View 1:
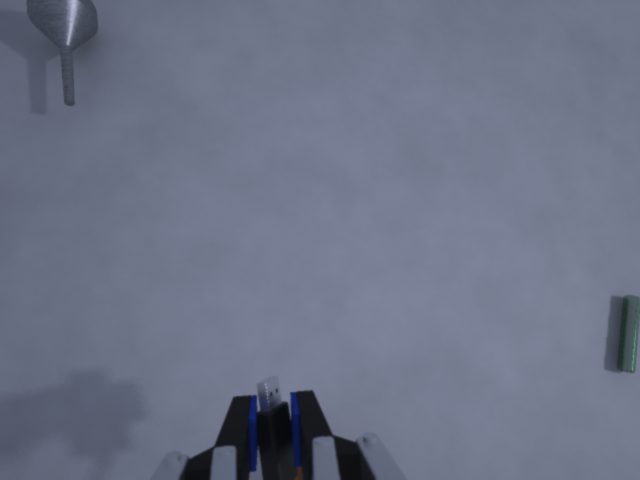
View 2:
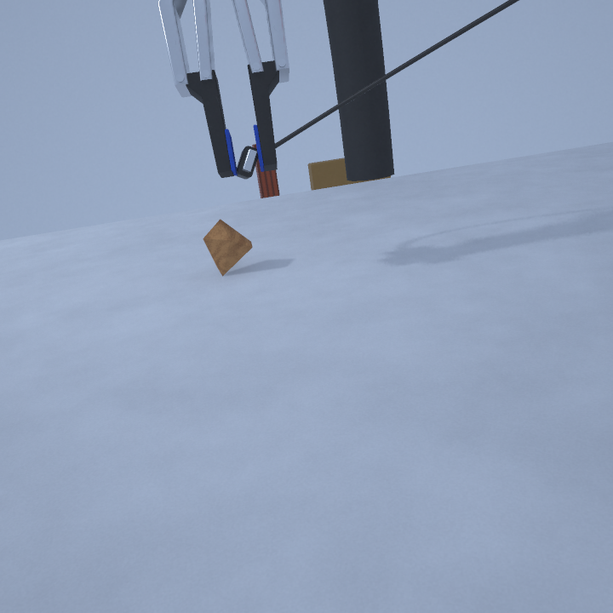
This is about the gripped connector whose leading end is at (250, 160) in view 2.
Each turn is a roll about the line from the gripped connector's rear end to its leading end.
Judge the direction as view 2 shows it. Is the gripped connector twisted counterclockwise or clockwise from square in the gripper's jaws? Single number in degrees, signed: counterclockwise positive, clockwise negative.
-28
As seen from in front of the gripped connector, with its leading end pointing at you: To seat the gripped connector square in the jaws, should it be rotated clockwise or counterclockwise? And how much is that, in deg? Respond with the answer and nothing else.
Counterclockwise, 28 degrees
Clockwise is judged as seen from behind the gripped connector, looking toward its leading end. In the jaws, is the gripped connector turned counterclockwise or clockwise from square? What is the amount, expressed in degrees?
Counterclockwise, 28 degrees
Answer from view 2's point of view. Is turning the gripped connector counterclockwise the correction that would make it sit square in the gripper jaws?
Yes
